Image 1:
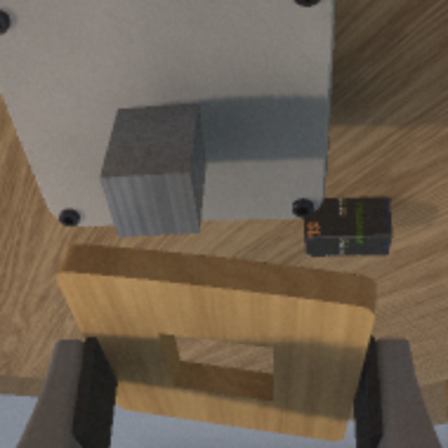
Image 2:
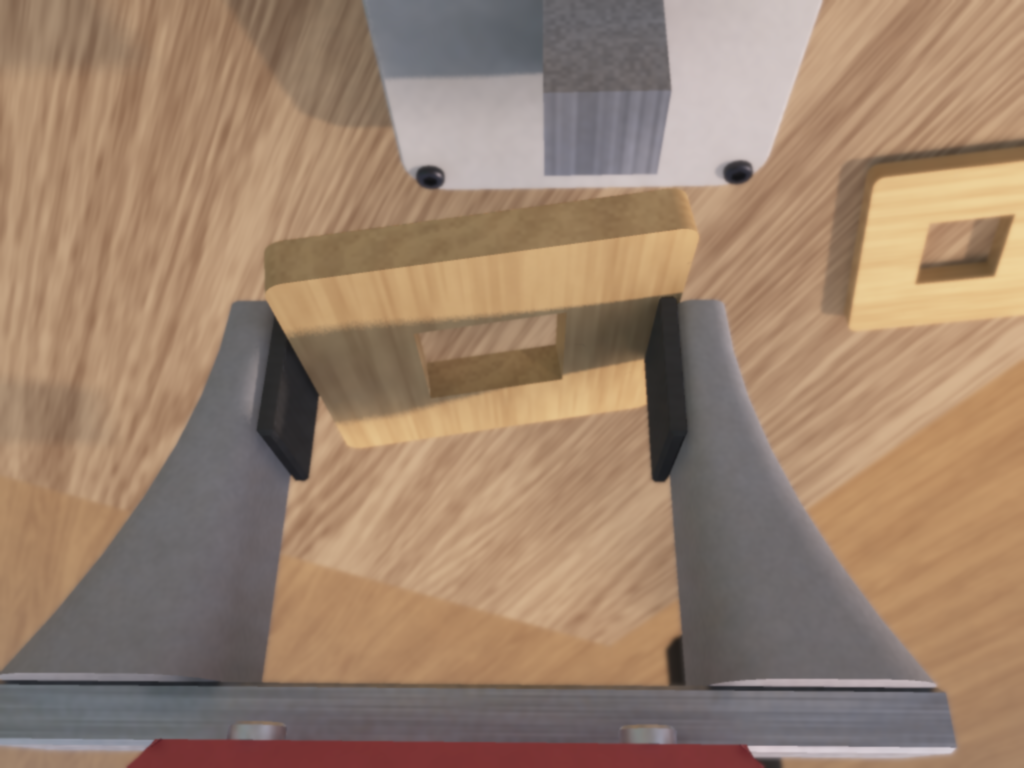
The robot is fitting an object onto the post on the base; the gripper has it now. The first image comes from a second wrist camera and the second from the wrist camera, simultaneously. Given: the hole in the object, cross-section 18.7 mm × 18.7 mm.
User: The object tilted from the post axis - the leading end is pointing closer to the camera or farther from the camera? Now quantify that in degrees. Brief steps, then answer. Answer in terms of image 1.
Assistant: If it were straight, the object would be seen about 58° from end-on
It's seen about 60° from end-on
Its back end leans 60 - 58 = 2° farther from the camera, so its leading end points closer to the camera
Answer: Closer, 2°

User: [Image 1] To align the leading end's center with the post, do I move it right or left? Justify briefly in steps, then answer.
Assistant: Leading end at (225, 341), post at (151, 206)
Gap along the axis ≈ 32.4 mm
Pushed straight on, it lands at (232, 207)
Its miss has a component of 80.4 px right
Scale that way ≈ 4.87 px/mm
Offset = 80.4 / 4.87 = 16.5 mm
Answer: Left

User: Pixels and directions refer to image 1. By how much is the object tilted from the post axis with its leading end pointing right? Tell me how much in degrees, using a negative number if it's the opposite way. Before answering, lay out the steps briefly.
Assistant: Leading end at (225, 341)
10 mm back along its center line: (214, 391)
If it were straight, that would be at (223, 391)
The difference has a component of 9.3 px left
At about 5.95 px/mm, that's 9.3 / 5.95 = 1.6 mm
Its back end leans asin(1.6 / 10) = 9° that way, so its leading end points right
Answer: 9

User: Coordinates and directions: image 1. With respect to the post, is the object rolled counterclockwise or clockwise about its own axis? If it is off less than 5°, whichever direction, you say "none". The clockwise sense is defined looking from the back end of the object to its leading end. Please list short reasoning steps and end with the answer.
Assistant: Across its leading end, its midline runs from (99, 325) to (359, 359)
Matched to the post, that would run from (100, 326) to (360, 358)
So it's rolled about 1° clockwise
Answer: none
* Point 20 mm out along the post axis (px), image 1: (139, 283)
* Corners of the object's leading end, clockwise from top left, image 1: (65, 241), (379, 276), (345, 417), (125, 385)
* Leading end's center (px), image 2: (488, 320)
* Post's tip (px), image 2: (603, 136)
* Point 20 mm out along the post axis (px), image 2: (608, 246)
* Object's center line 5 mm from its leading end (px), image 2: (493, 353)
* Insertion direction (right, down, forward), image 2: [0.01, -0.90, 0.43]
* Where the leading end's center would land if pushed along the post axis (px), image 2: (493, 132)

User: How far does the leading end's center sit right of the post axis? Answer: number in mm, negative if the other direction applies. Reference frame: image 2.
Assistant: -16.6

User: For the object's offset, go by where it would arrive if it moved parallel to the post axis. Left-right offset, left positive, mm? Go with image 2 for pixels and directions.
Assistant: 16.6 mm
